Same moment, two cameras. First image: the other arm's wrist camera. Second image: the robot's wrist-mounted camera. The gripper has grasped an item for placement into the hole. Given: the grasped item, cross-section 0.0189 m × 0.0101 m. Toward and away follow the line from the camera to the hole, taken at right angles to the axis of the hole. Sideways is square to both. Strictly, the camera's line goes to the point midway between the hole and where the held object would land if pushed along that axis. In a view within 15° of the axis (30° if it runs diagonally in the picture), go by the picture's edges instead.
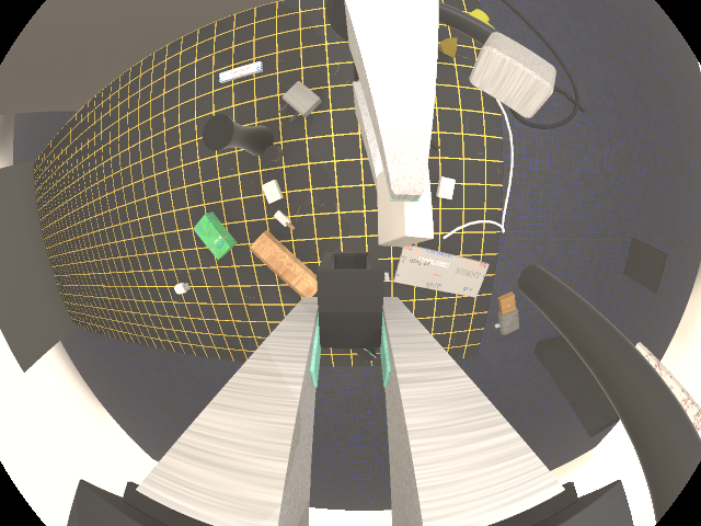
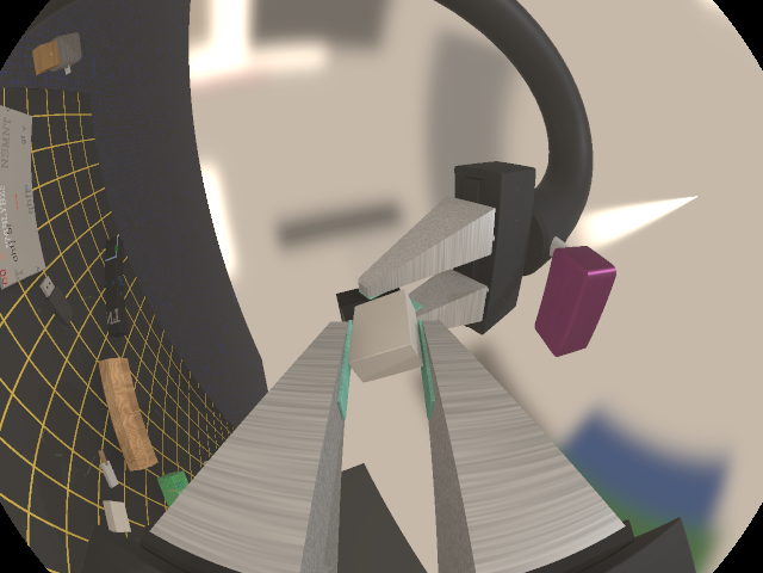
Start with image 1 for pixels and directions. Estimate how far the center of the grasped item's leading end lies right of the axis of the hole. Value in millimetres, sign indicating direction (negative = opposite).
17

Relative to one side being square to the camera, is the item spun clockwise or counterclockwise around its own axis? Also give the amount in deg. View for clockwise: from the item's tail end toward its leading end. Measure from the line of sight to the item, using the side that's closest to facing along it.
31 degrees counterclockwise

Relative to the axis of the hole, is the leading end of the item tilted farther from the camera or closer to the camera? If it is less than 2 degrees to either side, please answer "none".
closer

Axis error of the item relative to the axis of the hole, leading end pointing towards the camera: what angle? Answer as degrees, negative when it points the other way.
18

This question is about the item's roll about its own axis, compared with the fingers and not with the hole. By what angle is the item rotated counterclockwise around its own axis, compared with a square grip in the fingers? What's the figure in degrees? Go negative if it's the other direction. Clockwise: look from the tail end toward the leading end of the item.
22

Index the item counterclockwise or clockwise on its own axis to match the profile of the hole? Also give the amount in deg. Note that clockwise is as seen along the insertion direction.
18 degrees clockwise

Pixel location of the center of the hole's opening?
[350, 260]

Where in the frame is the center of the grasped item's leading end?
[404, 242]

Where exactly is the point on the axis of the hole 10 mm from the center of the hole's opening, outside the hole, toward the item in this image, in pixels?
[350, 228]

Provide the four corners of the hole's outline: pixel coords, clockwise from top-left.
[334, 253], [366, 253], [370, 268], [330, 268]

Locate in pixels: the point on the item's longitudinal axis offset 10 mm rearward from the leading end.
[403, 212]

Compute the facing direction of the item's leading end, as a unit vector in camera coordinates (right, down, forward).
[0.00, 1.00, -0.08]

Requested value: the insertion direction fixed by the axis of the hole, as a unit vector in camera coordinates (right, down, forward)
[0.00, 0.97, 0.24]

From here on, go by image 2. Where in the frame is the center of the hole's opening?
[383, 334]

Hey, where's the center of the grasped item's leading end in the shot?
[385, 308]

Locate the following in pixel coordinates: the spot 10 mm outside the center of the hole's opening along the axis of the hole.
[391, 350]

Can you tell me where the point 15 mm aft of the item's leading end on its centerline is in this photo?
[385, 337]

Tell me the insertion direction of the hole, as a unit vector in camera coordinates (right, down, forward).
[-0.31, -0.48, 0.82]

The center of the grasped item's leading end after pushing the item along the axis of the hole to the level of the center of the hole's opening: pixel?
[379, 299]

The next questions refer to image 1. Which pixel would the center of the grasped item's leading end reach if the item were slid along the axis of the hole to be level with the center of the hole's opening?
[403, 260]
